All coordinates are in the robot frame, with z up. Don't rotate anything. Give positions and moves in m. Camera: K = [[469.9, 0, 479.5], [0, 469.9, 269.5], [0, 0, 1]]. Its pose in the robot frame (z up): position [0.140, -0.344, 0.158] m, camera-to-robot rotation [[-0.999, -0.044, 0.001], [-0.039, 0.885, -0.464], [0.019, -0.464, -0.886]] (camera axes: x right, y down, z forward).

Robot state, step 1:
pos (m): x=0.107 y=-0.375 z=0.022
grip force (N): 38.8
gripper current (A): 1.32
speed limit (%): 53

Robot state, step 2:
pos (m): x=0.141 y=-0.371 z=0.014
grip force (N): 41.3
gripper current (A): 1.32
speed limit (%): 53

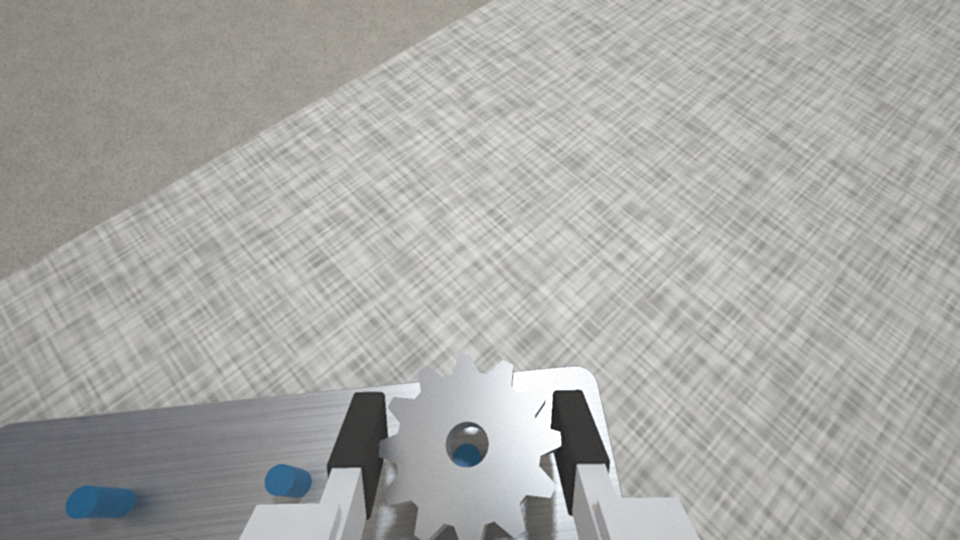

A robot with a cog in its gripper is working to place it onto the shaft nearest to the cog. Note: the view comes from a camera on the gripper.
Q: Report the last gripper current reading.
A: 1.32 A
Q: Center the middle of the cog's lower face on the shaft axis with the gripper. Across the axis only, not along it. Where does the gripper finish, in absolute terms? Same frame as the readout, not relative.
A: x=0.142 y=-0.370 z=0.014
